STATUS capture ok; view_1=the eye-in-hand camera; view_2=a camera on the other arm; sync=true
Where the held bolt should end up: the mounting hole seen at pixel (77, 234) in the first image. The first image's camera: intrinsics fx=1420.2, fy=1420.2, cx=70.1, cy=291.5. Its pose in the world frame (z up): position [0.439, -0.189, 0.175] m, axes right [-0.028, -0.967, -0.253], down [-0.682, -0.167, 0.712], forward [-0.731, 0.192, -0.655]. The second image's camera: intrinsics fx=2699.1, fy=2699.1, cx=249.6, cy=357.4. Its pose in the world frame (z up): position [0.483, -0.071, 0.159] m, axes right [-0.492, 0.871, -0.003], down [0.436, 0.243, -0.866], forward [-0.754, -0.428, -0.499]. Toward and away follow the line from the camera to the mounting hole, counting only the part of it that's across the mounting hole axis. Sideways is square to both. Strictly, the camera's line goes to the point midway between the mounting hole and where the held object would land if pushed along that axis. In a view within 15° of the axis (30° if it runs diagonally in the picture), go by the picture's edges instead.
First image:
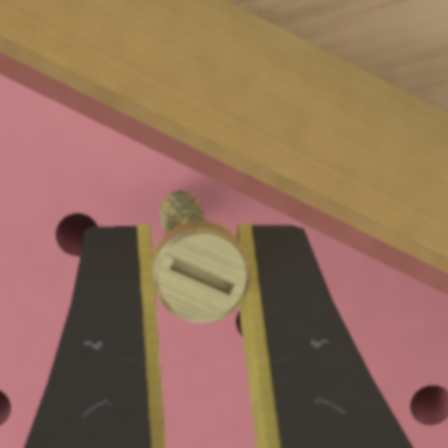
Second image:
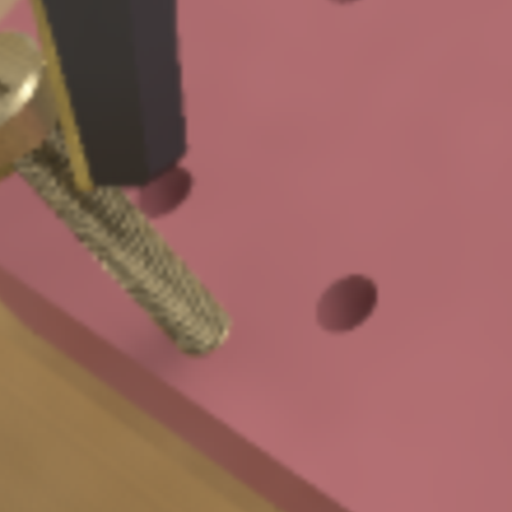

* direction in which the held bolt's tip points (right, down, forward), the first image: [0.01, -0.25, 0.97]
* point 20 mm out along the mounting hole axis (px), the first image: [79, 275]
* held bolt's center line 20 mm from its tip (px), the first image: [191, 245]
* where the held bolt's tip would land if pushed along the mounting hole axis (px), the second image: [205, 334]
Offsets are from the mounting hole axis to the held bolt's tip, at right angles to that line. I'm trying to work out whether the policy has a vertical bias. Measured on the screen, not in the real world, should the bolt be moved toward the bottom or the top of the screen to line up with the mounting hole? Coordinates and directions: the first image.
Bottom
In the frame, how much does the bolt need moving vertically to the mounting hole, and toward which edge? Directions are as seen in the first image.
3 mm, toward the bottom edge
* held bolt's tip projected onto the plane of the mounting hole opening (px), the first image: [179, 209]
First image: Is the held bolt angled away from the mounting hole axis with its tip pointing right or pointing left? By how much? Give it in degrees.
1° right
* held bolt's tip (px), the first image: [179, 209]
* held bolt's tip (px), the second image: [204, 332]
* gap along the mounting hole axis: 0 mm
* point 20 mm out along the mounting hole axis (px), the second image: [225, 154]
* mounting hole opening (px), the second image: [346, 303]
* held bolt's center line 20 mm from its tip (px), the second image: [78, 190]
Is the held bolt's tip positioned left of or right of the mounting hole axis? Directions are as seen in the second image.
left
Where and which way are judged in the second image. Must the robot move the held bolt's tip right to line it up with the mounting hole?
yes
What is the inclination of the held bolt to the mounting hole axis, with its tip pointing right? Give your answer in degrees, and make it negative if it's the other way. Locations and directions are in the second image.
0
